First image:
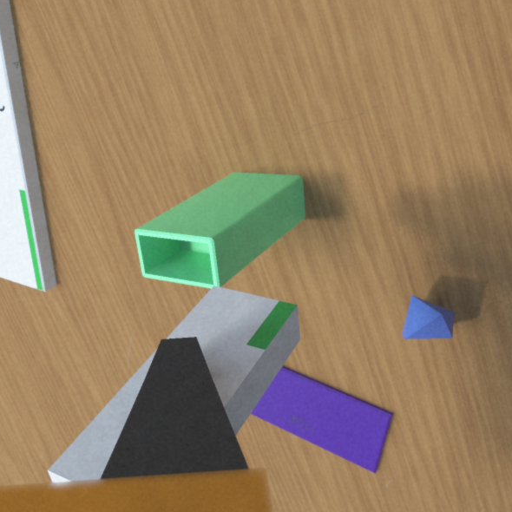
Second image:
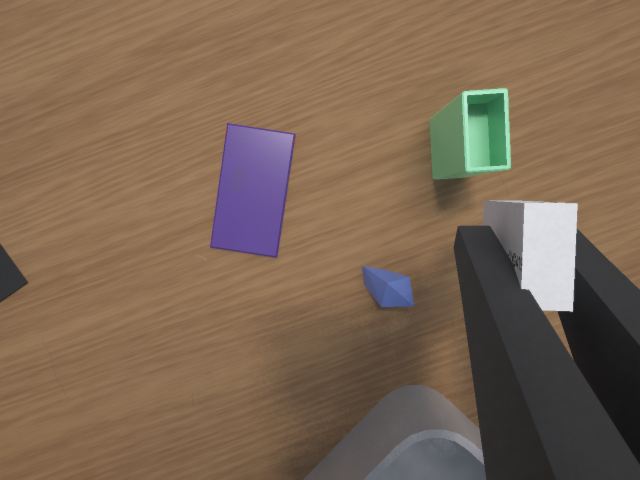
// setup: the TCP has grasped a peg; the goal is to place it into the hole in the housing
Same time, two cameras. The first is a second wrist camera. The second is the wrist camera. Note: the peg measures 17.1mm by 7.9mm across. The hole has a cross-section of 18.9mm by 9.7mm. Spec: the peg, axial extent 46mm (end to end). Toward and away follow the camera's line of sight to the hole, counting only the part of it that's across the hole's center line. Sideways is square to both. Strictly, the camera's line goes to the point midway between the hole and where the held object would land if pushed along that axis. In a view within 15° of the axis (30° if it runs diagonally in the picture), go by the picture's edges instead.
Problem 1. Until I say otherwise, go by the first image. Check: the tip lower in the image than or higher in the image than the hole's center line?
Lower

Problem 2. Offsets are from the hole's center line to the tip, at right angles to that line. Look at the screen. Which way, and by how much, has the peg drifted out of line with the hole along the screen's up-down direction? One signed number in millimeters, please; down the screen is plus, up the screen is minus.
+18 mm
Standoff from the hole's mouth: 12 mm

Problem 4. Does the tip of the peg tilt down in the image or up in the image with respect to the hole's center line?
Up

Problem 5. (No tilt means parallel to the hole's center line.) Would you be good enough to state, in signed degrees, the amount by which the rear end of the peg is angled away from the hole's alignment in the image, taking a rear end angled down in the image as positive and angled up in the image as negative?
+7°

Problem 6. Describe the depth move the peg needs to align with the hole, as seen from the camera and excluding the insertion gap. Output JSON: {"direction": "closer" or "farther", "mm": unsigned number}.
{"direction": "farther", "mm": 20}

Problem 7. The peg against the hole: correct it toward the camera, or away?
away
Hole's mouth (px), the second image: [487, 130]
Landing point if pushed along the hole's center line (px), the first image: [285, 284]
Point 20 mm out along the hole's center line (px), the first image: [117, 299]
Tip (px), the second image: [499, 235]
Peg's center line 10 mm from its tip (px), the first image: [230, 345]
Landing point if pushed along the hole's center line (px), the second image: [484, 232]
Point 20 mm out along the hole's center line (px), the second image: [513, 118]
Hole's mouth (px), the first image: [175, 259]
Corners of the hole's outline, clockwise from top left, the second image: [466, 95], [503, 92], [507, 165], [470, 167]
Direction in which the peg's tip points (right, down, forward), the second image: [0.16, -0.08, 0.98]

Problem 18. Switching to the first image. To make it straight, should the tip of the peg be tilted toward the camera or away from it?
The tip should be tilted 5° away from the camera.
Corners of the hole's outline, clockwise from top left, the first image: [138, 234], [208, 243], [213, 284], [145, 273]
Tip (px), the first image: [256, 312]

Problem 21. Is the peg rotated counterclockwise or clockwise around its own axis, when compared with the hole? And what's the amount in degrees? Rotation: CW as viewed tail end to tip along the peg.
Clockwise, 4°

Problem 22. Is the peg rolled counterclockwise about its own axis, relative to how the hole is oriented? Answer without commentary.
No
